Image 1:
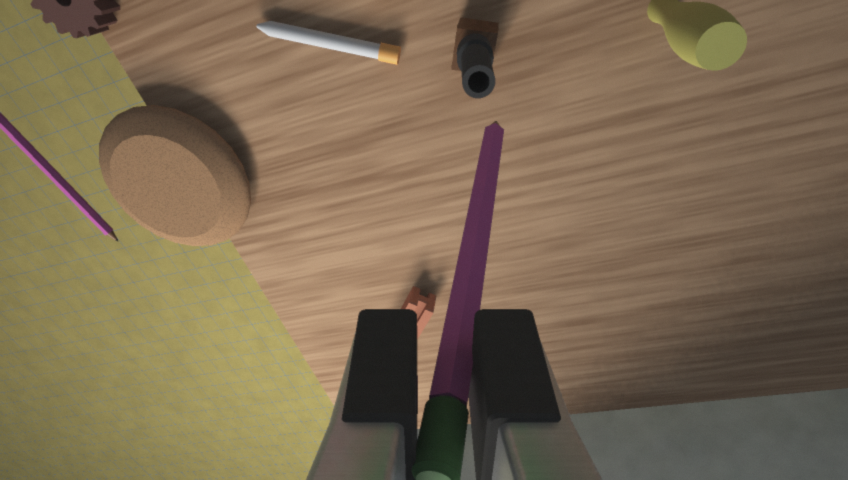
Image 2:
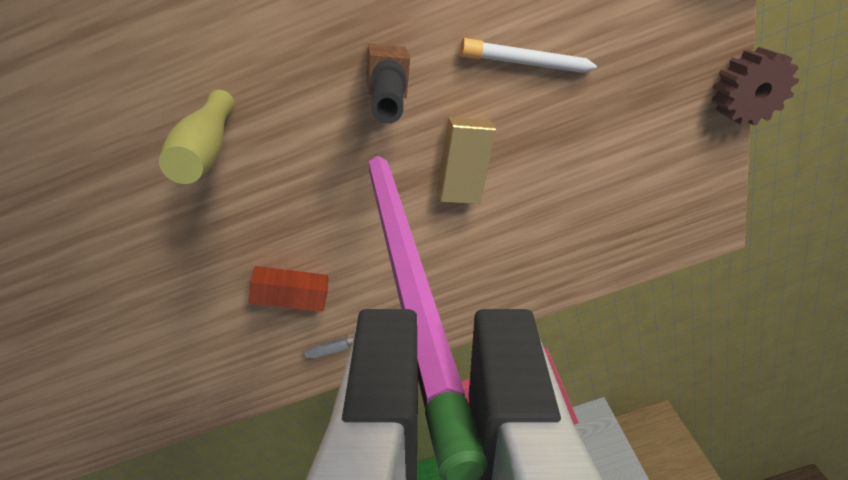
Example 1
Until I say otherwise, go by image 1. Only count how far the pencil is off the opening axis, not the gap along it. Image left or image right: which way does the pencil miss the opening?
Image right

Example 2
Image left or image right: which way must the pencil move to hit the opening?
Image left

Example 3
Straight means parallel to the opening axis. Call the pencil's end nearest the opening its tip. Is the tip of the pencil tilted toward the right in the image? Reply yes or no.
yes

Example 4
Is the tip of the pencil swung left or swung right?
It's swung right.

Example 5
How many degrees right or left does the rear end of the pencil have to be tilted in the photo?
8° right.
